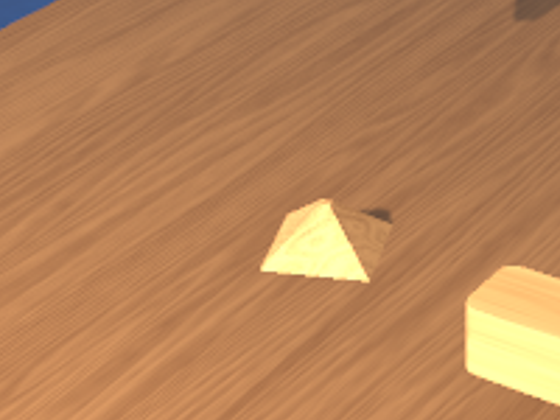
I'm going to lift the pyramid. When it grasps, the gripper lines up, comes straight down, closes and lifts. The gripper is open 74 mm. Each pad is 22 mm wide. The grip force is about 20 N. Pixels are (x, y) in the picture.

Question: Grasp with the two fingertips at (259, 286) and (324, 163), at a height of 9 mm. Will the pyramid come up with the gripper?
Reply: No
